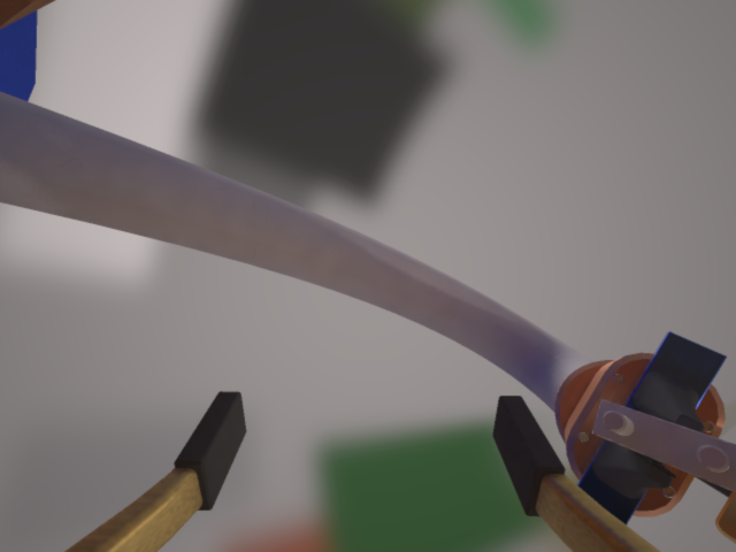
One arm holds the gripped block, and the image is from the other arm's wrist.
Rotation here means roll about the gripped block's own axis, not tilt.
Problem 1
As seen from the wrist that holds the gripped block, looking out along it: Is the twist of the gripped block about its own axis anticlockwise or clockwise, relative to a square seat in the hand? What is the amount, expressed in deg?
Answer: clockwise, 13°
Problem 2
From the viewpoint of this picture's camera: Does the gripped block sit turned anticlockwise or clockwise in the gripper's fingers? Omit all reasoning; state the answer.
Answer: anticlockwise
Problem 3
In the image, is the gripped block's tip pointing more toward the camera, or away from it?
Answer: toward
